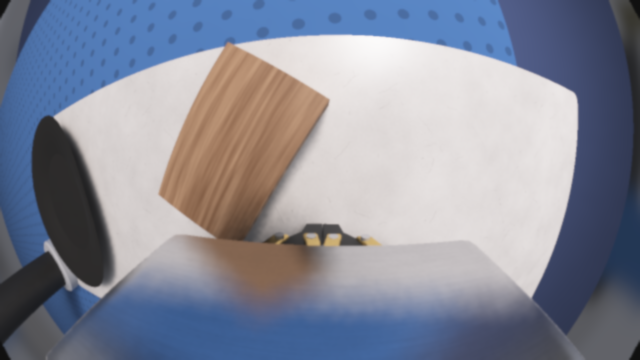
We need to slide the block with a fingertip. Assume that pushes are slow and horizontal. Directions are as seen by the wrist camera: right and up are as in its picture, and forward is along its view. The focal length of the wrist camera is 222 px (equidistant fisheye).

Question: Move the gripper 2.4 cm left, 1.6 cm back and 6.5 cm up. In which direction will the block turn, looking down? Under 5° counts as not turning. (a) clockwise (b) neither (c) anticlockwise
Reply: c
